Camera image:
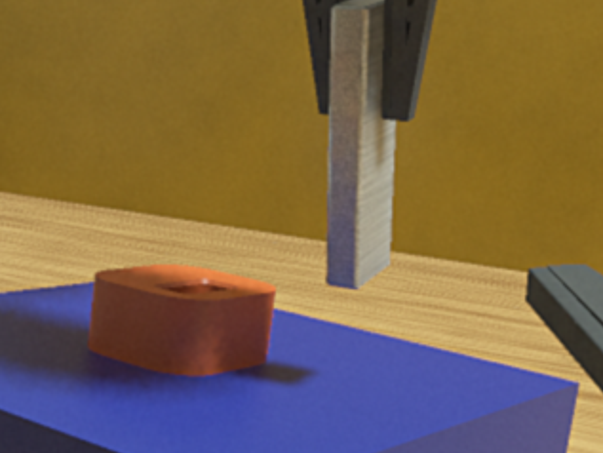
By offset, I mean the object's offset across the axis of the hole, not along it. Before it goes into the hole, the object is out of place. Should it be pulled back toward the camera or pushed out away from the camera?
Pushed out

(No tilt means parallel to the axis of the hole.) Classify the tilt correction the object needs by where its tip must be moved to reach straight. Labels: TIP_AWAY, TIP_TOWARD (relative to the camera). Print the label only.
TIP_TOWARD

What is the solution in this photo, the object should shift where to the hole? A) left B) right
A

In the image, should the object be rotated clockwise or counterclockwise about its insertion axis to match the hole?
clockwise

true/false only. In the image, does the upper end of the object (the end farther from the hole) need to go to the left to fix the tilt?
false
